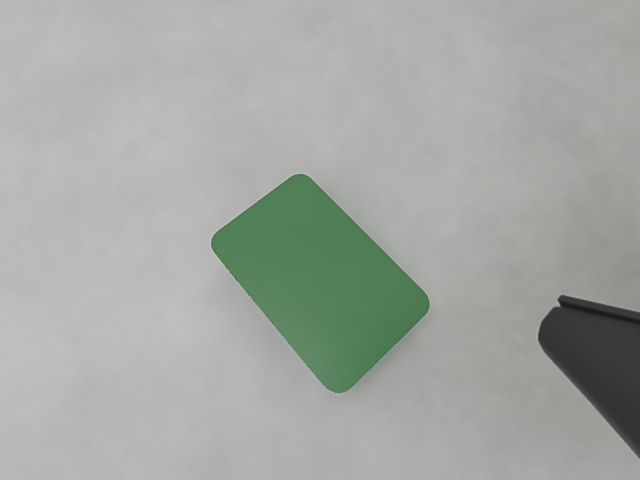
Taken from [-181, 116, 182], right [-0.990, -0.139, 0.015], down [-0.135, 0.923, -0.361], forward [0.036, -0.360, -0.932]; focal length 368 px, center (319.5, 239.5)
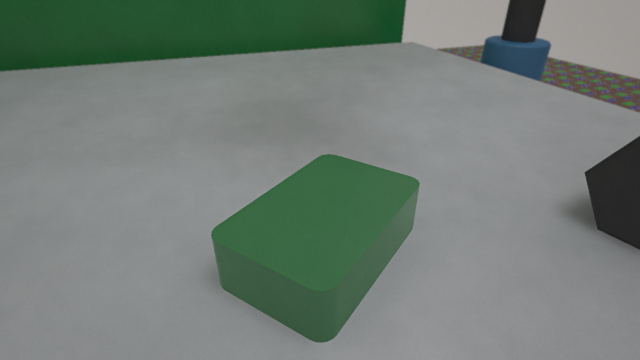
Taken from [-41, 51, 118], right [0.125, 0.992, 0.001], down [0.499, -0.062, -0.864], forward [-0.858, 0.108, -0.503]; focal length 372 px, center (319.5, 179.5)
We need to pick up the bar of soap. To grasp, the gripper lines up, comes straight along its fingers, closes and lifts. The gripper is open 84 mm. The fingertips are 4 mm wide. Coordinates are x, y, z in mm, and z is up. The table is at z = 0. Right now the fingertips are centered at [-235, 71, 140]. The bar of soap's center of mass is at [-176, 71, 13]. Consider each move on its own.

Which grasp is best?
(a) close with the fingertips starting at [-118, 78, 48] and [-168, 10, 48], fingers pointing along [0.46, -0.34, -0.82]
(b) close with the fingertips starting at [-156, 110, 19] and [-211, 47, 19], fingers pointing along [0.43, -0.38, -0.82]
(b)

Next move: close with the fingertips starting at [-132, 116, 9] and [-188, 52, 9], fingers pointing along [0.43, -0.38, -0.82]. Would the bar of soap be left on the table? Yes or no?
Yes

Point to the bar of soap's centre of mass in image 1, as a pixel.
[317, 279]

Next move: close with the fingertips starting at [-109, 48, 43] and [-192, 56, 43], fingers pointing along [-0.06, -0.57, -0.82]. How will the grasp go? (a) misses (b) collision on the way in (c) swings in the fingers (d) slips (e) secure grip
a

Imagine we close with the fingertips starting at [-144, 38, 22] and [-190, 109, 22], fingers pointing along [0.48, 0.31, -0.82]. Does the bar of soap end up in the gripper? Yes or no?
No
